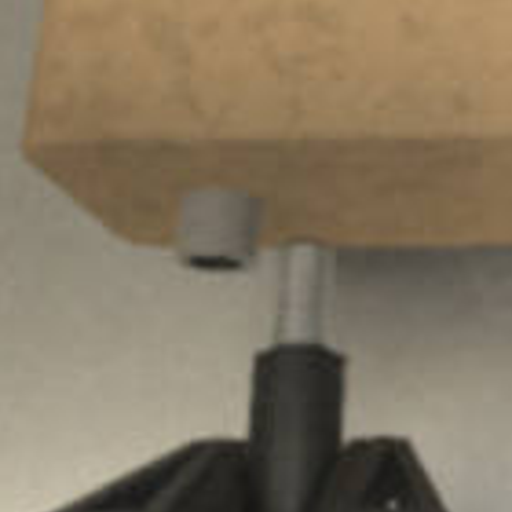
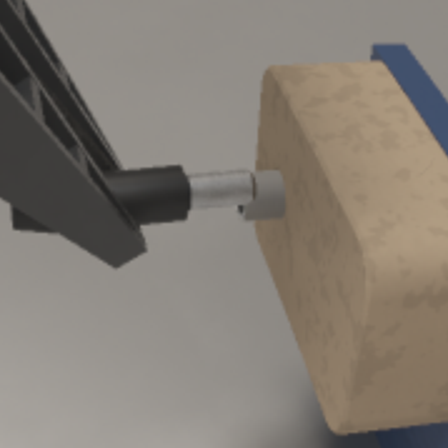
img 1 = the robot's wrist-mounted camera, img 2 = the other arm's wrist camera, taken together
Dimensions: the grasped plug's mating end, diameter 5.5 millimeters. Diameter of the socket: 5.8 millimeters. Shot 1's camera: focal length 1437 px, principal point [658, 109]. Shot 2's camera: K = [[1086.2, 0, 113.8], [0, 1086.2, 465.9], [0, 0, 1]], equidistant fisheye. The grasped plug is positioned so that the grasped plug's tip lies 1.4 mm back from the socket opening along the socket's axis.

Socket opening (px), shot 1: [215, 262]
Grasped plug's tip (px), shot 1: [306, 244]
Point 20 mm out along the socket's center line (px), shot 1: [195, 458]
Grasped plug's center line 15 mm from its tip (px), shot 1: [297, 400]
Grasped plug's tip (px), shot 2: [253, 186]
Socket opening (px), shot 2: [240, 197]
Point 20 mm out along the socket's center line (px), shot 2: [121, 208]
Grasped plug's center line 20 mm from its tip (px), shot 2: [123, 198]
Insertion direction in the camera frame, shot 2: [0.99, -0.12, 0.08]
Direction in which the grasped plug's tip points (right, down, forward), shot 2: [0.99, -0.14, 0.10]
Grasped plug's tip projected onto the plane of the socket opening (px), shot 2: [262, 185]
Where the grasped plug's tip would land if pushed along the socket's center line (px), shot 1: [307, 230]

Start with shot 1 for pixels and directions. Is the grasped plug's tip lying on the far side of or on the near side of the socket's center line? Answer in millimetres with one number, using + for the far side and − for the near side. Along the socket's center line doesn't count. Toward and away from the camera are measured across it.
-13.6

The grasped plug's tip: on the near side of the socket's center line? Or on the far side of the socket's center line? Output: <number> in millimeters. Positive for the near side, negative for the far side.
13.6

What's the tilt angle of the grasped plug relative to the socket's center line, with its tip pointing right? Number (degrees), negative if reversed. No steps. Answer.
-1
